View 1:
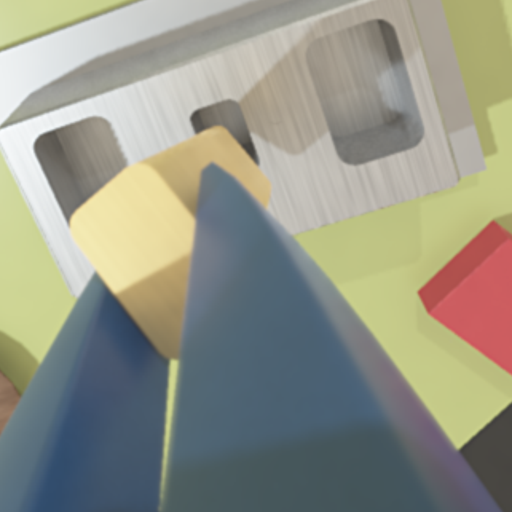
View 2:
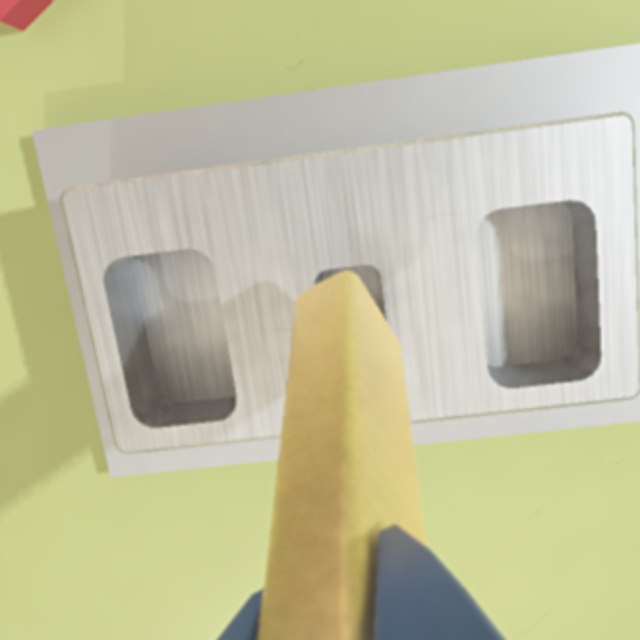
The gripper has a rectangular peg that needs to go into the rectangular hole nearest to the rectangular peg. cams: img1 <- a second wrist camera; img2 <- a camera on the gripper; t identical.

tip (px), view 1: [227, 171]
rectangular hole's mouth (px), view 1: [225, 140]
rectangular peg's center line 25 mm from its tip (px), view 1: [219, 182]
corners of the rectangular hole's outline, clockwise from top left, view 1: [186, 112], [236, 95], [263, 168], [214, 183]
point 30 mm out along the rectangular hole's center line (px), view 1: [226, 175]
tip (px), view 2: [349, 326]
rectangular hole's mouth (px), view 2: [352, 319]
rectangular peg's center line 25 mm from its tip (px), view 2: [350, 378]
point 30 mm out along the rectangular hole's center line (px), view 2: [348, 340]
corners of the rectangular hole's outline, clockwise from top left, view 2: [312, 271], [379, 262], [392, 367], [326, 374]
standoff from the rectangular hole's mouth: 22.6 mm
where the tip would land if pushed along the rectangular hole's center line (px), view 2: [352, 312]
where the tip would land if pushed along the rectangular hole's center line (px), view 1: [226, 145]

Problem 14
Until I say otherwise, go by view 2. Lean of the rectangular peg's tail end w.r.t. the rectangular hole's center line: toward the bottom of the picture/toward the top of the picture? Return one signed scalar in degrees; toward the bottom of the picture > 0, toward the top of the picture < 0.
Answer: 19

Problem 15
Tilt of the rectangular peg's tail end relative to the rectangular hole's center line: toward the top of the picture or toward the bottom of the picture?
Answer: down

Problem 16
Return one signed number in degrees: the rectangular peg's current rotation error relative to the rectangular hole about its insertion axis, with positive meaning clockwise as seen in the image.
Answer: -22

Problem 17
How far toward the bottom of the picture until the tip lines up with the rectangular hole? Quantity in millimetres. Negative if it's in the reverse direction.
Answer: 2.2

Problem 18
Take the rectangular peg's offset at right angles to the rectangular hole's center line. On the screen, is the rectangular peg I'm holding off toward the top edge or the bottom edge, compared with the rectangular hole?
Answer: top

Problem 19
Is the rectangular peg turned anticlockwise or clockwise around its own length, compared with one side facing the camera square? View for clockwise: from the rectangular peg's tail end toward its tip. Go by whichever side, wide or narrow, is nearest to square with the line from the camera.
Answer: anticlockwise

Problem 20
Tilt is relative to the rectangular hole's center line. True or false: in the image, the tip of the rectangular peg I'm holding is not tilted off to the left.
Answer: False

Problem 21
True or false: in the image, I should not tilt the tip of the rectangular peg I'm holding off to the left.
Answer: True

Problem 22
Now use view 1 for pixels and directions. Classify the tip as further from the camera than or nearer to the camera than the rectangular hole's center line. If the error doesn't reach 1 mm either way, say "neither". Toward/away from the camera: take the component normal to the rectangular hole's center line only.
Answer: further

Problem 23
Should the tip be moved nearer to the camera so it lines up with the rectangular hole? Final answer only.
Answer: yes

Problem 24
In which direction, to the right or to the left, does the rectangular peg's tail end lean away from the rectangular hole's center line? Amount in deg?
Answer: 6° left

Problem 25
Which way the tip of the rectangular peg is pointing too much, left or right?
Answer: It points too much to the right.
